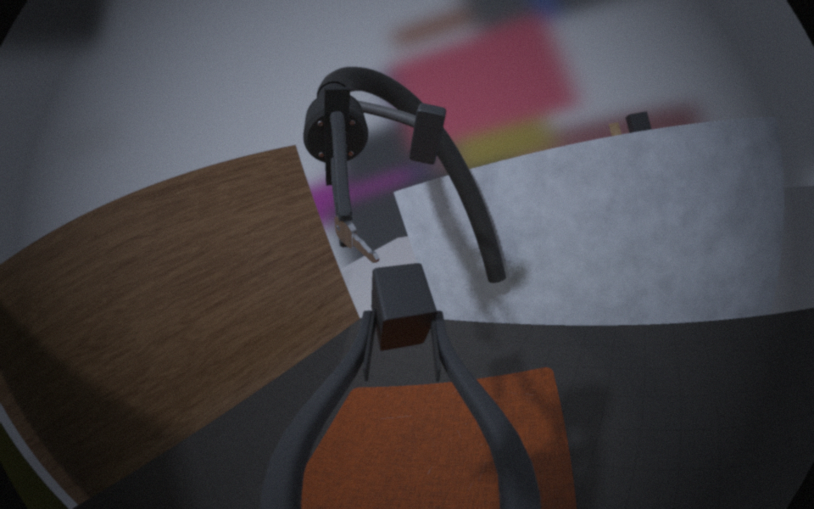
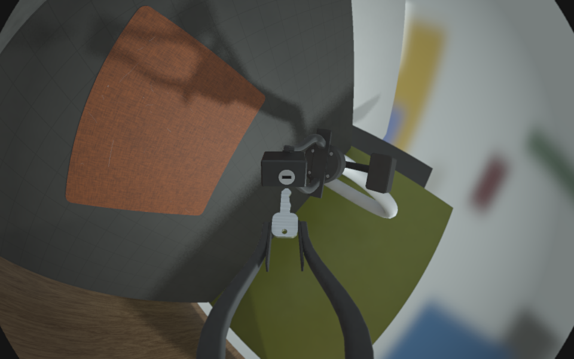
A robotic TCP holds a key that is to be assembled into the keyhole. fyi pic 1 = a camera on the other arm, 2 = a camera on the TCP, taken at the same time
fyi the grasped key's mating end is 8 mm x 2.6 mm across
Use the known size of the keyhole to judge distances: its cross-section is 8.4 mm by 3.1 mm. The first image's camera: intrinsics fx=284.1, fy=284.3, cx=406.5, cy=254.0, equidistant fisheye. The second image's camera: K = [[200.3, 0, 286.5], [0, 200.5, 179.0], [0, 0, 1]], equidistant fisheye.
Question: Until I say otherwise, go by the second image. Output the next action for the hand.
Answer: Swing the key's back end 3° to the right and 31° toward the viewer, pivoting on its tip. Shift the key 3.6 mm toward the viewer. Then push it straight in.
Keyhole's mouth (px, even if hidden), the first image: (389, 283)
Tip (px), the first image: (377, 260)
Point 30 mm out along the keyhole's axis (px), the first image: (379, 242)
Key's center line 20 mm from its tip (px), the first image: (356, 241)
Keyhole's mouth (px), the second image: (286, 177)
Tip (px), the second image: (286, 189)
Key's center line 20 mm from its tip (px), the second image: (285, 211)
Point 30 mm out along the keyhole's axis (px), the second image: (286, 193)
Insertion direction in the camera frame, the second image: [-0.01, -0.40, 0.92]
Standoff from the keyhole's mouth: 16.5 mm
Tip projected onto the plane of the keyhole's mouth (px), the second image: (286, 181)
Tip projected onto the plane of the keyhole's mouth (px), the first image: (383, 284)
